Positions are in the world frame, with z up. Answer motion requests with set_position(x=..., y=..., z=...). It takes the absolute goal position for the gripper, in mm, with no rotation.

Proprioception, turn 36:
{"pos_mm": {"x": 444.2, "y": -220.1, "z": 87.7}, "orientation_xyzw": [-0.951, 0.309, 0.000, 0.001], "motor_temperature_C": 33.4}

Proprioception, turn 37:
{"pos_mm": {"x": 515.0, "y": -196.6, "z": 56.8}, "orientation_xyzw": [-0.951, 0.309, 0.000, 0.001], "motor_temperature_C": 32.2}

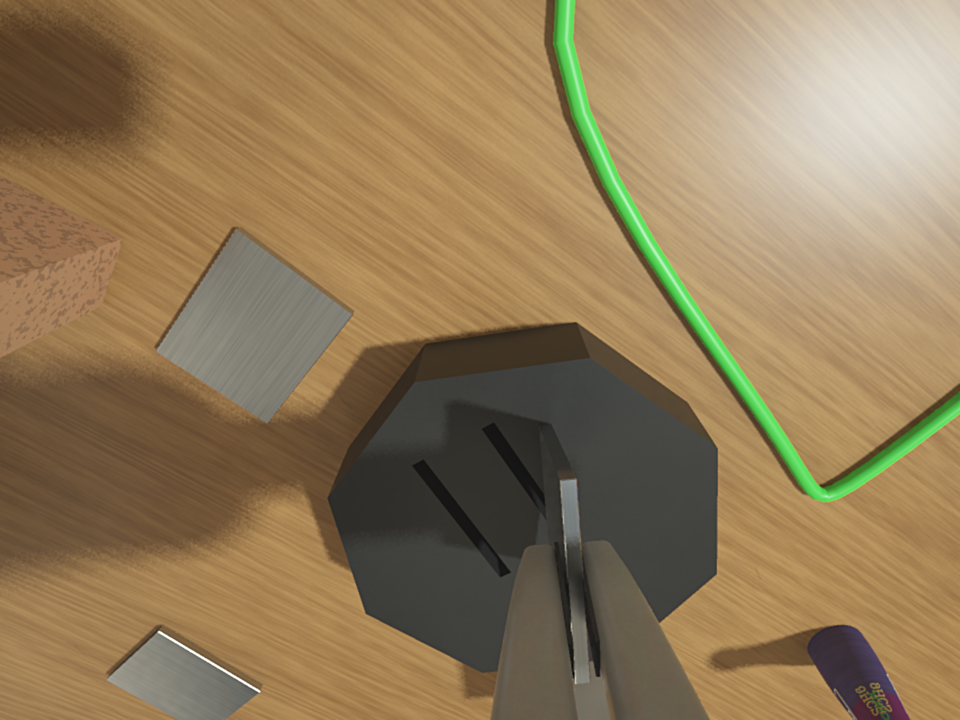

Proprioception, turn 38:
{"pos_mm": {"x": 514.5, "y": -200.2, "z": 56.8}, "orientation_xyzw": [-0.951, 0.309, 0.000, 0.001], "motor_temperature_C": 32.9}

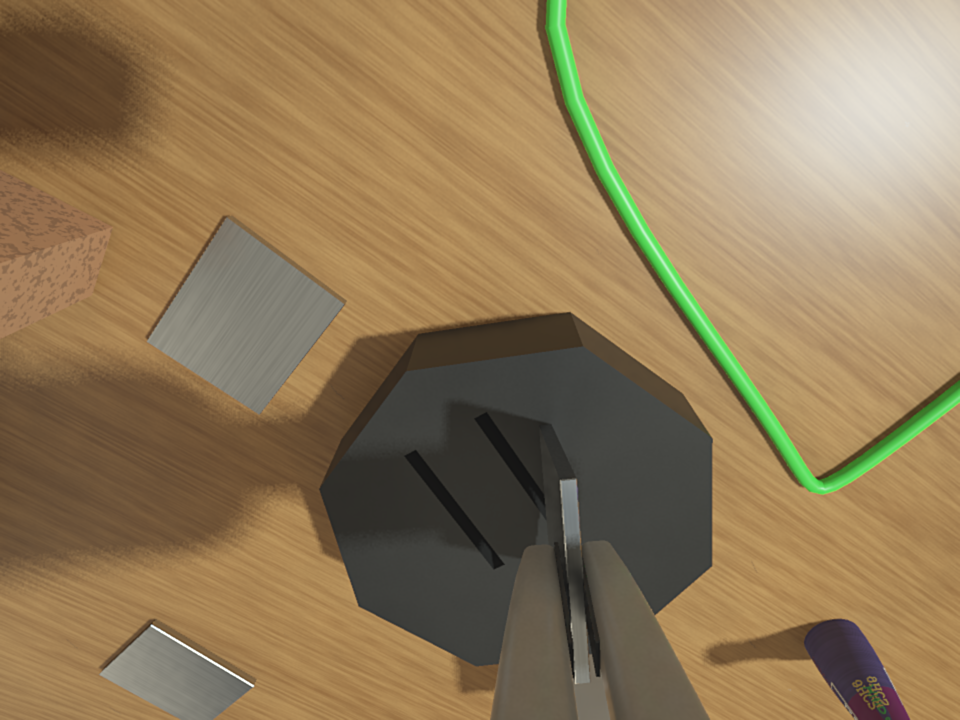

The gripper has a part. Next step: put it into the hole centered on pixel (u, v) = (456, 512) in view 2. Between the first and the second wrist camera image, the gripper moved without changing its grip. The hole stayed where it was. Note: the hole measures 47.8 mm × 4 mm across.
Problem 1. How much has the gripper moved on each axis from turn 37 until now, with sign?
{"x": -0.5, "y": -3.6, "z": 0.0}
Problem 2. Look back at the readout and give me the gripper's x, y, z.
{"x": 514.5, "y": -200.2, "z": 56.8}
